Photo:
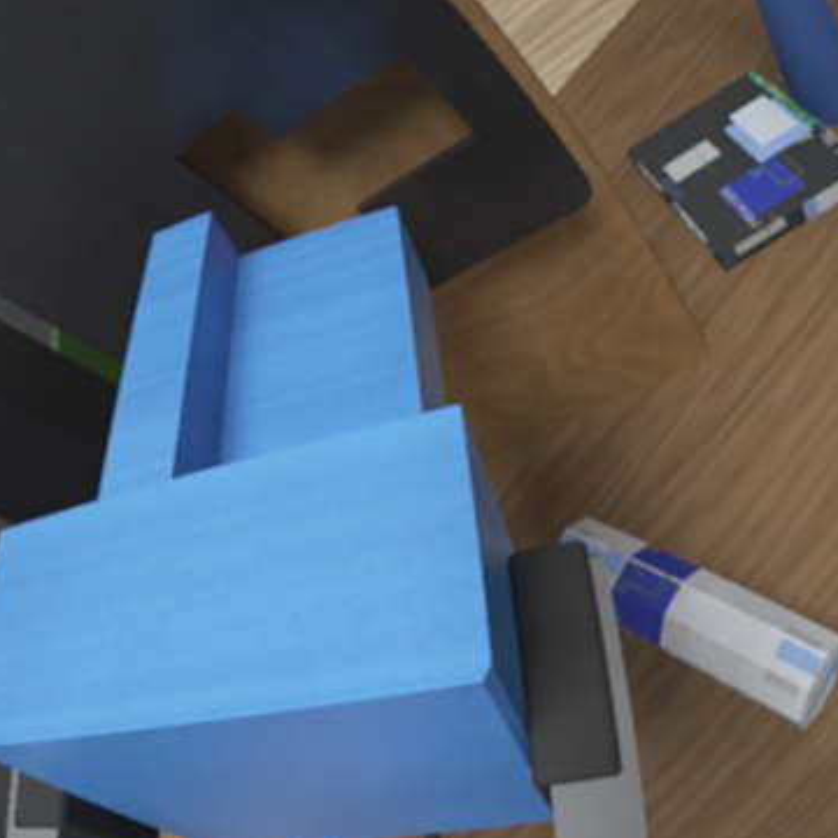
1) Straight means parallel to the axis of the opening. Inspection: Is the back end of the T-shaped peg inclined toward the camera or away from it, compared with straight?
The back end is inclined 3° toward the camera.
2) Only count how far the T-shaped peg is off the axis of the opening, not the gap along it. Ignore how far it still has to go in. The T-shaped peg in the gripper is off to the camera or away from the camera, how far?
Away from the camera, 11.6 mm.
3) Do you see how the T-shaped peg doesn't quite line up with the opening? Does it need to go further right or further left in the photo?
It needs to go further right.
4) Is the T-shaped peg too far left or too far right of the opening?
left
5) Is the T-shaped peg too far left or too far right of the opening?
left
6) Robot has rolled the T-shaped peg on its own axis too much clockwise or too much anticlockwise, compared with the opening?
clockwise
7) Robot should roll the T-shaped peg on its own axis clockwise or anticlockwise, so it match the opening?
anticlockwise
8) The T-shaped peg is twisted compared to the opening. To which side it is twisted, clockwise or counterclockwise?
Clockwise
